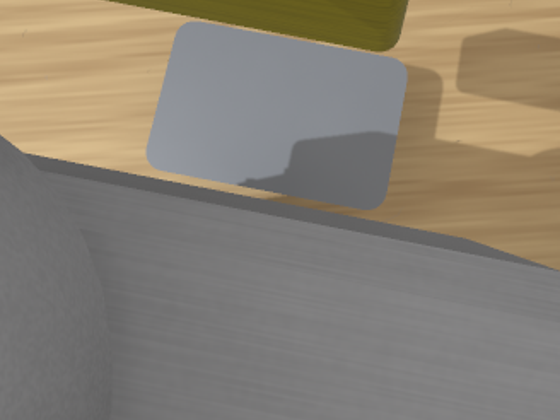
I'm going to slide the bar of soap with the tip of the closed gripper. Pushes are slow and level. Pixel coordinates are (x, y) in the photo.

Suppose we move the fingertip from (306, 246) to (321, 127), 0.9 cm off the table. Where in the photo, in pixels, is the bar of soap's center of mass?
(283, 118)

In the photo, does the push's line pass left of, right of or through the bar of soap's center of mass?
Right of it

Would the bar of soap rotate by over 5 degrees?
Yes
